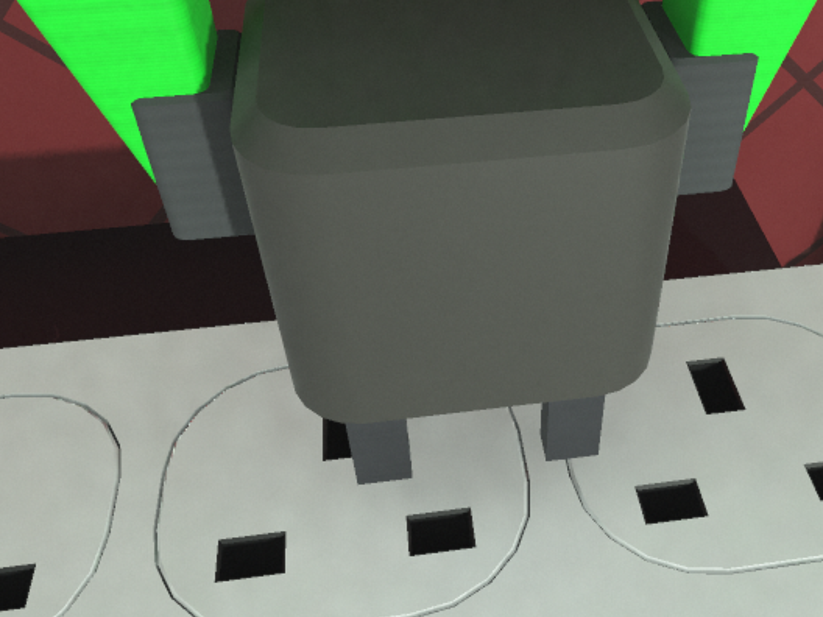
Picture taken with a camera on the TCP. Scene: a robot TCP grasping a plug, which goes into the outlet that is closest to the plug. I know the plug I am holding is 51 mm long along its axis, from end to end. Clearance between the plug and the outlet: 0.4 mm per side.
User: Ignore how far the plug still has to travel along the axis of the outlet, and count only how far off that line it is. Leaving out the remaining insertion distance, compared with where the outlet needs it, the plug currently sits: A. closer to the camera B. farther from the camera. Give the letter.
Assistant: B

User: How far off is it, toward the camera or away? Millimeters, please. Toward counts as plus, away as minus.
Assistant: -4.8 mm

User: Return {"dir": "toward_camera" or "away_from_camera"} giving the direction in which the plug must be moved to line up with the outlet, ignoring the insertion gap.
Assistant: {"dir": "toward_camera"}

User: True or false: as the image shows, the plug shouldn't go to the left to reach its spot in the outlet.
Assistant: False

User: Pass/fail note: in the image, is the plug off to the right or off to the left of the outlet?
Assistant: Off to the right
